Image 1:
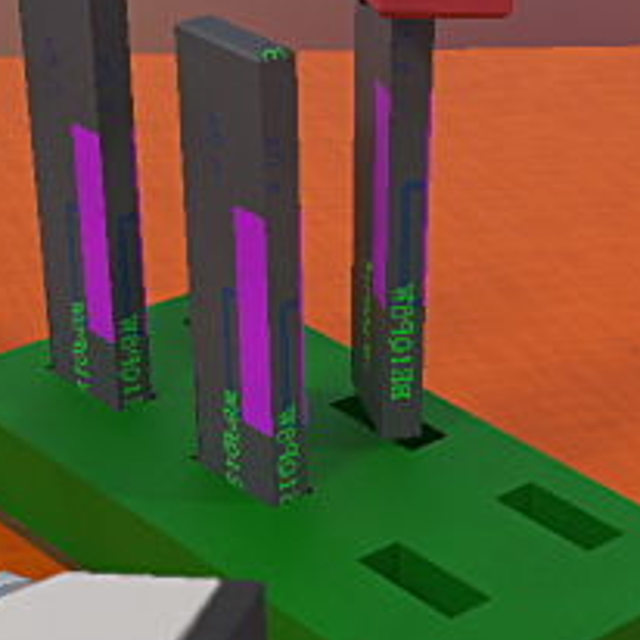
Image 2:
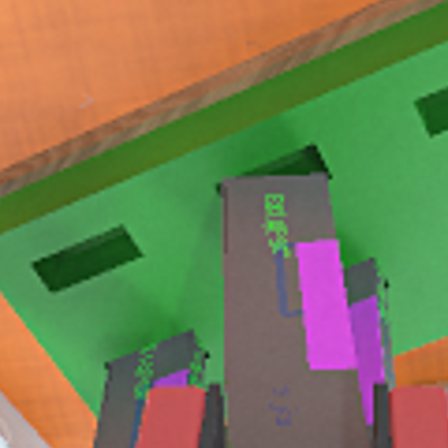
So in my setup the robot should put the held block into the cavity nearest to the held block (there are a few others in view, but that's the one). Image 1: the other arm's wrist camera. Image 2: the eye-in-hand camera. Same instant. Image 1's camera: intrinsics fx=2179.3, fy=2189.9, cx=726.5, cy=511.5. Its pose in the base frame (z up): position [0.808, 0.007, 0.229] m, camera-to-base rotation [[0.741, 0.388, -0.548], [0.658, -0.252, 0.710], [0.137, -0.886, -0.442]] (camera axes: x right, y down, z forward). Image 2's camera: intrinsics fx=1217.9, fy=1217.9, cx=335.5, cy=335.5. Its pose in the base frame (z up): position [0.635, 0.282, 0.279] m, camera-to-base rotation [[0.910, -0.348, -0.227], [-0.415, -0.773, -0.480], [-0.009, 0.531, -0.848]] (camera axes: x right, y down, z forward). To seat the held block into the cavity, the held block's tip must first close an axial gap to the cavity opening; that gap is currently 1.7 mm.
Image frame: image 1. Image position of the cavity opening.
[387, 420]

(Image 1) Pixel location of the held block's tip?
[385, 411]

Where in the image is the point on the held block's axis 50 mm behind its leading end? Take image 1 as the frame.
[392, 94]

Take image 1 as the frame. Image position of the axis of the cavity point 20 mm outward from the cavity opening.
[387, 297]

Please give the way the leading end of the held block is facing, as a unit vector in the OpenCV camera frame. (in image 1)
[-0.10, 0.83, 0.54]

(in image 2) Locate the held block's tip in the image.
[274, 189]

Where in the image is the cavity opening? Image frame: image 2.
[273, 181]

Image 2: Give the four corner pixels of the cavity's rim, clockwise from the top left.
[213, 185], [314, 142], [333, 177], [233, 219]

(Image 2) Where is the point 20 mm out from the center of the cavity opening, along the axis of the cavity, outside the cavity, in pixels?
[271, 245]

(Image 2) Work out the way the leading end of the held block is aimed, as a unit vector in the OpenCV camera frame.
[-0.08, -0.59, 0.80]

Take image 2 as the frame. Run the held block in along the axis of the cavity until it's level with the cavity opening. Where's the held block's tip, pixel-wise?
[274, 184]

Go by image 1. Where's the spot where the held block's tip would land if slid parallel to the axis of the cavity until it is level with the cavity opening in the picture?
[385, 421]

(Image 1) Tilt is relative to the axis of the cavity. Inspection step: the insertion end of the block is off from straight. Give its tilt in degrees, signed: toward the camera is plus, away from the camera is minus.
-3°

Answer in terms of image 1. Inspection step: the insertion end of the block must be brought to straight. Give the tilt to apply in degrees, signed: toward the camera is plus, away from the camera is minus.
3°

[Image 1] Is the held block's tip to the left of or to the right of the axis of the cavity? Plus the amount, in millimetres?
left, 0.4 mm

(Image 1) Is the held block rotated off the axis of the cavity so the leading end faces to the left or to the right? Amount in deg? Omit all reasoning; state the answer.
left, 1°

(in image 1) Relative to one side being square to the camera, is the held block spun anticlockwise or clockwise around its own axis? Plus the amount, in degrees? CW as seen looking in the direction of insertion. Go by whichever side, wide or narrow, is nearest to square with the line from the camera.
anticlockwise, 16°

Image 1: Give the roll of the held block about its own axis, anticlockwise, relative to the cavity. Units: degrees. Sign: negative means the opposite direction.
-25

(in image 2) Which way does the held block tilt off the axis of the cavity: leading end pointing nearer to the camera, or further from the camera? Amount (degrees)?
further, 1°
